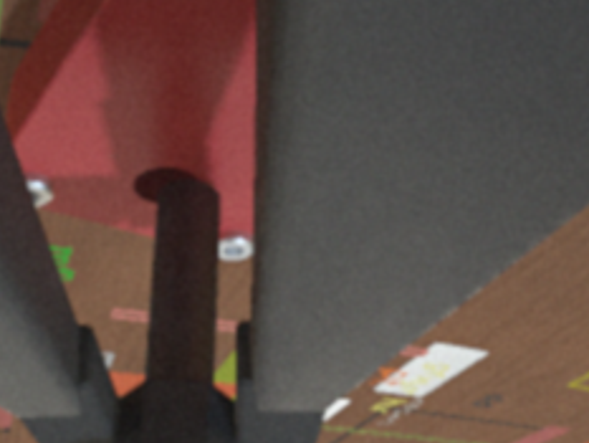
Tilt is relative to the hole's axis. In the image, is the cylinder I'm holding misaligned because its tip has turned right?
Yes
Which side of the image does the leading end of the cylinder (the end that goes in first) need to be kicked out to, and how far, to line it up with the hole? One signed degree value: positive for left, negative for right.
3°
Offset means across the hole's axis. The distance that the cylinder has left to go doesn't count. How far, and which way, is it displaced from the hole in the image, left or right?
3 mm right
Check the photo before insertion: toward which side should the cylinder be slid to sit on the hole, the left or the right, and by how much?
The left, 3 mm
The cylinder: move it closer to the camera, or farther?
Closer
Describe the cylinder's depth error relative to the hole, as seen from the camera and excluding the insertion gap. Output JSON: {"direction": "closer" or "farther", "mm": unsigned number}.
{"direction": "farther", "mm": 1}
